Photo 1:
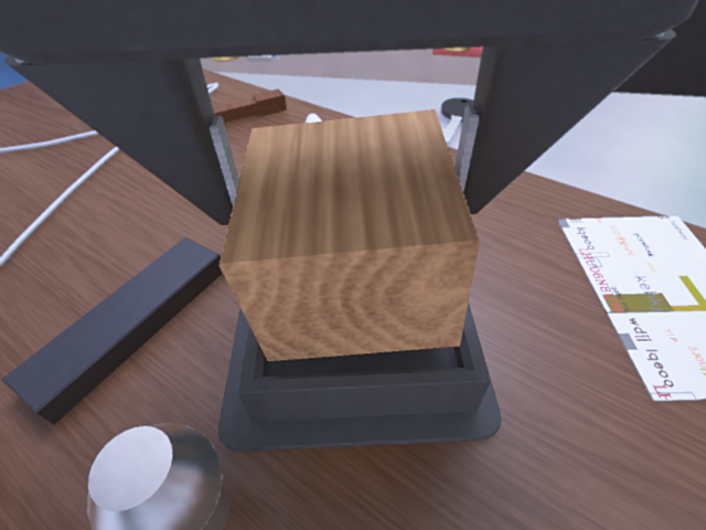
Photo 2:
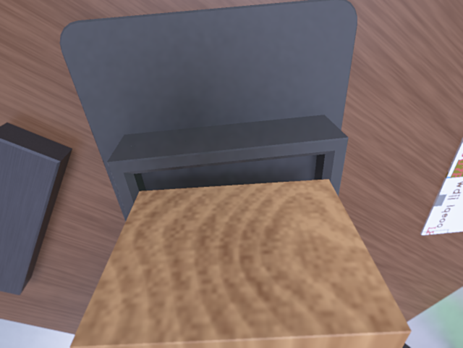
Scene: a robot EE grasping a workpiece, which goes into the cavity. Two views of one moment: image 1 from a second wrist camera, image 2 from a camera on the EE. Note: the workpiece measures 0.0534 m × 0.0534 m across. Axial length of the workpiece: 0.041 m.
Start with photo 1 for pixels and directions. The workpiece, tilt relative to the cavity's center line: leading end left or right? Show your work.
Leading end at [358, 279]
30 mm back along its center line: [349, 208]
If it were straight, that would be at [356, 206]
The difference has a component of 7.7 px left
At about 3.75 px/mm, that's 7.7 / 3.75 = 2.1 mm
Its back end leans asin(2.1 / 30) = 4° that way, so its leading end points right
=> right
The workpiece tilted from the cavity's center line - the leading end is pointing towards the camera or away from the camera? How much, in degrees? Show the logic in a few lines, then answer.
Leading end at [358, 279]
30 mm back along its center line: [349, 208]
If it were straight, that would be at [356, 206]
The difference has a component of 1.6 px towards the camera
At about 2.4 px/mm, that's 1.6 / 2.4 = 0.7 mm
Its back end leans asin(0.7 / 30) = 1° that way, so its leading end points away from the camera
=> 1 degree away
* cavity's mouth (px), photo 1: [358, 289]
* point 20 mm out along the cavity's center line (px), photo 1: [357, 246]
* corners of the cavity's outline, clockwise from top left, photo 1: [278, 233], [431, 226], [465, 363], [260, 373]
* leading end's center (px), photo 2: [238, 249]
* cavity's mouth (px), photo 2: [236, 237]
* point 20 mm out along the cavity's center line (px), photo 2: [243, 288]
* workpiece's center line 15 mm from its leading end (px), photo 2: [240, 289]
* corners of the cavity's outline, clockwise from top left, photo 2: [132, 177], [327, 157], [311, 280], [170, 297]
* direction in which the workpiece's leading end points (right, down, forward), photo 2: [-0.01, -0.55, 0.83]
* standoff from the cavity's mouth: 5.0 mm
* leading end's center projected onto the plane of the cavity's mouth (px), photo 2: [237, 238]
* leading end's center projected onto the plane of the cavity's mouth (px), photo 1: [358, 289]
